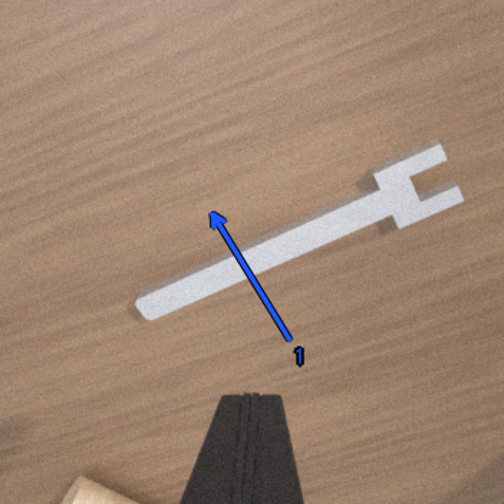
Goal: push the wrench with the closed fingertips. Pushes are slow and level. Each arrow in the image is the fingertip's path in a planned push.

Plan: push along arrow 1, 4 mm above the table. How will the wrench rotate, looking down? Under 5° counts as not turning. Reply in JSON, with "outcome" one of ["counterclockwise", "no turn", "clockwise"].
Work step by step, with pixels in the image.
The push goes from (289, 339) to (212, 214).
In the image, it goes mostly up.
The center of mass is at (301, 236).
The push's line passes left of the center of mass.
Pushing up, left of the center of mass, turns it clockwise.
Answer: {"outcome": "clockwise"}
